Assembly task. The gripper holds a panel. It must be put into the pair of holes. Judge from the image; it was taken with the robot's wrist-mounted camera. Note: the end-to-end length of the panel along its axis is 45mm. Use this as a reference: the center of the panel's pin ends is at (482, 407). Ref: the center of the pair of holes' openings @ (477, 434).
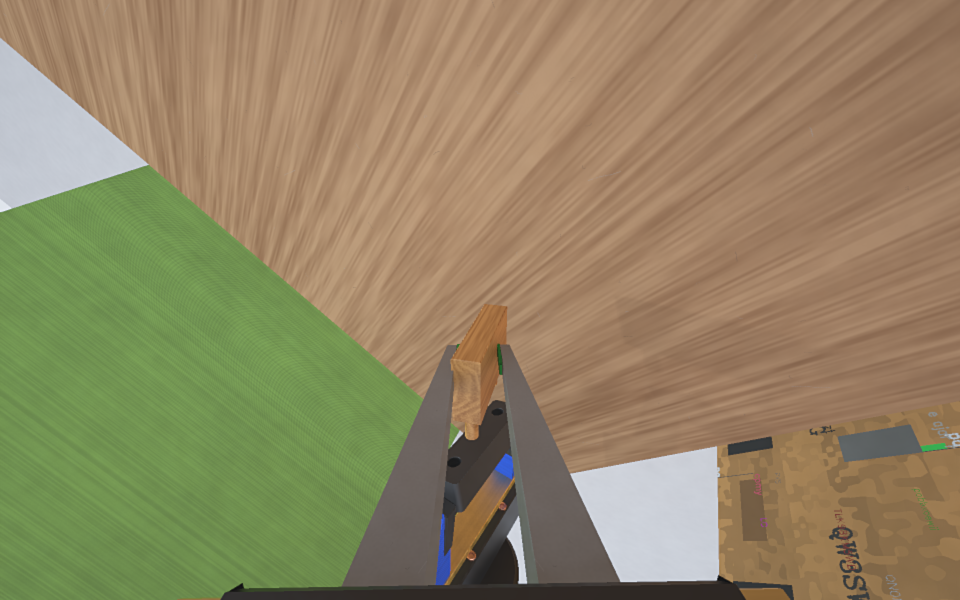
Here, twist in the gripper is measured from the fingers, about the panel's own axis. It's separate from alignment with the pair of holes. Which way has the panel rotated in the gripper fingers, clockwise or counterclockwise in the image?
Clockwise
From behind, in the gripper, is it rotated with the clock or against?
with
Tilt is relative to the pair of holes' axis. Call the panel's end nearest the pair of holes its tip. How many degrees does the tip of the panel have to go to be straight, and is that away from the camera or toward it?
5.2°, toward the camera
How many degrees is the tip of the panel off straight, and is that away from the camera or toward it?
5.2°, away from the camera
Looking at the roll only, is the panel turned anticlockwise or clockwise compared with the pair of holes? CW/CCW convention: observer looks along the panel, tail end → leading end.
Anticlockwise
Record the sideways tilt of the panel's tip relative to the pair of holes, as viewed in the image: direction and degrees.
Left, 6.7°
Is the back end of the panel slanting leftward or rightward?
It slants rightward.
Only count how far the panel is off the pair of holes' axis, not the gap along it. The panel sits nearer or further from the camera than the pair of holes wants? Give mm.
Further, 3 mm.
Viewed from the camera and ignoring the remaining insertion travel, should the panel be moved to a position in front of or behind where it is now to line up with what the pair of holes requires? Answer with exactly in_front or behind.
in_front
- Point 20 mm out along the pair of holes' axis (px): (472, 400)
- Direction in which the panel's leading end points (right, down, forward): [0.00, 0.92, 0.39]
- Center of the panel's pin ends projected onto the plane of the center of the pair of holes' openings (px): (485, 428)
